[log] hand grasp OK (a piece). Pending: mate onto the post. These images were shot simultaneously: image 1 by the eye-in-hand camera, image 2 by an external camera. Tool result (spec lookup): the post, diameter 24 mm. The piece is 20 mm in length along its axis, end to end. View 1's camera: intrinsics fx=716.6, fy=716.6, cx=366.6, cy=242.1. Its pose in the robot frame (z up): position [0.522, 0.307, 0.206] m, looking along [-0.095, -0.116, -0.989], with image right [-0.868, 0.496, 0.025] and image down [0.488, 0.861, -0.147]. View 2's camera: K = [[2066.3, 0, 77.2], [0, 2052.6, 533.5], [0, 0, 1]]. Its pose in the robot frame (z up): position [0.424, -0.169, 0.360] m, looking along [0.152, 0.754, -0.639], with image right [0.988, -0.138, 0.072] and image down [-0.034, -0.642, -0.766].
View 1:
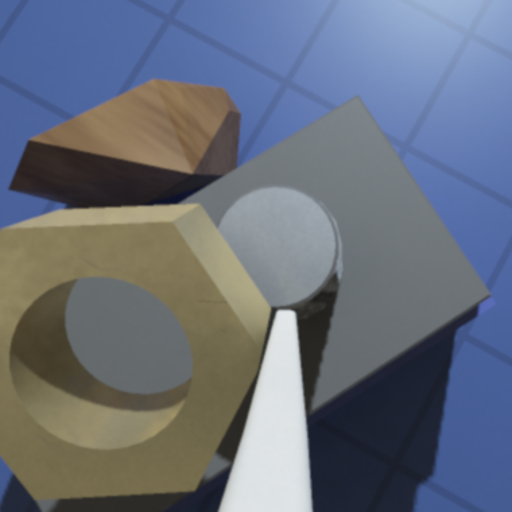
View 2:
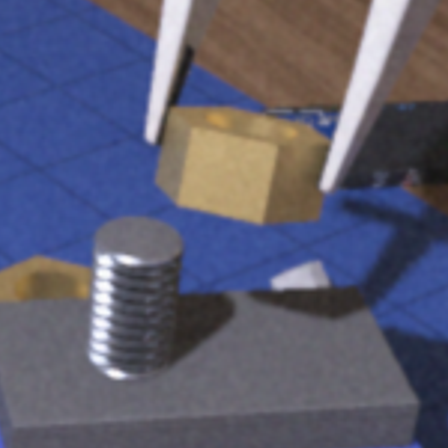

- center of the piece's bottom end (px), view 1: (141, 323)
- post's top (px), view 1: (275, 246)
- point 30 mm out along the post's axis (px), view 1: (253, 215)
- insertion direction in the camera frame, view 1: [-0.03, 0.15, 0.99]
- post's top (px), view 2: (139, 238)
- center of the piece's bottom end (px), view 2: (236, 202)
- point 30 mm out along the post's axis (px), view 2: (150, 136)
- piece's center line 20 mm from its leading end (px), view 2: (251, 126)
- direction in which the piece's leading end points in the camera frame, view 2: [-0.16, 0.91, 0.37]
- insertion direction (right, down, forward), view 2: [-0.07, 0.77, 0.64]
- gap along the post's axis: 9 mm
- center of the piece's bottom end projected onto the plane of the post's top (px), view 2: (231, 232)
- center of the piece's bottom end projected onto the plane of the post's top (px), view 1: (156, 324)
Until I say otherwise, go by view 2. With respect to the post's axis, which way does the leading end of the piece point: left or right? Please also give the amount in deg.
left, 3.7°
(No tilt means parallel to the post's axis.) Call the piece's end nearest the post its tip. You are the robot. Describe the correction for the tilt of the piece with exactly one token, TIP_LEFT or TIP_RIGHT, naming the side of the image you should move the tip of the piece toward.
TIP_RIGHT
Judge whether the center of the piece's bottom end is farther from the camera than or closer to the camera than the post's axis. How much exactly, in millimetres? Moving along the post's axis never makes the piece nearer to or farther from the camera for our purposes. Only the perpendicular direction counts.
farther, 8 mm
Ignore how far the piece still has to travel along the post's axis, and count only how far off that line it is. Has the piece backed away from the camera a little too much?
Yes
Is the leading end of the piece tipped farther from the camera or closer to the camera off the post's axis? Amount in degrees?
closer, 17.8°
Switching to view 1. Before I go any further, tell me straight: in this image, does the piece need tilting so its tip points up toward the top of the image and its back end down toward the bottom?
No
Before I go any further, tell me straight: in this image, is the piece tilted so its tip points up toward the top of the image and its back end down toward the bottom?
Yes
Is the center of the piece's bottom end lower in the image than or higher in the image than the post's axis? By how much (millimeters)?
lower, 14 mm
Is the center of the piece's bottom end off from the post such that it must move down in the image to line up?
no
